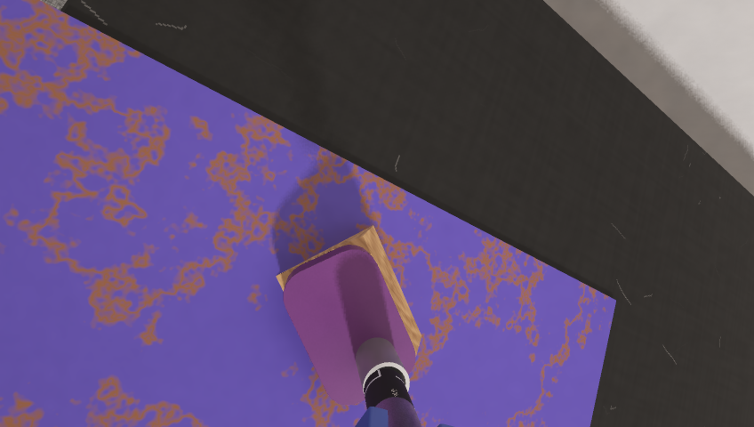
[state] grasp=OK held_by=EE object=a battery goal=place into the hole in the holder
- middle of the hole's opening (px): x=386, y=385
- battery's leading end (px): x=384, y=388
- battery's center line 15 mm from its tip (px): x=391, y=415
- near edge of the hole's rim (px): x=380, y=368
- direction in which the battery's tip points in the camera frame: [-0.13, -0.05, 0.99]
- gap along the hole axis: 9.5 mm
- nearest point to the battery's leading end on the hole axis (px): x=392, y=400
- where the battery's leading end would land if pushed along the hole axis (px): x=378, y=373
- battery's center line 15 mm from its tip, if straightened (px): x=394, y=415

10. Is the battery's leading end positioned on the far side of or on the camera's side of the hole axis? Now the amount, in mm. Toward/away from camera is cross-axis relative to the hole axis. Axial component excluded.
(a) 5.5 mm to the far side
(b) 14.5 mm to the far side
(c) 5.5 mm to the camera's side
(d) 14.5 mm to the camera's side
c

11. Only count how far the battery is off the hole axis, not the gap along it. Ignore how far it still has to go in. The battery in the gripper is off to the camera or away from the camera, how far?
To the camera, 5.5 mm.
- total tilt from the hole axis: 3 degrees
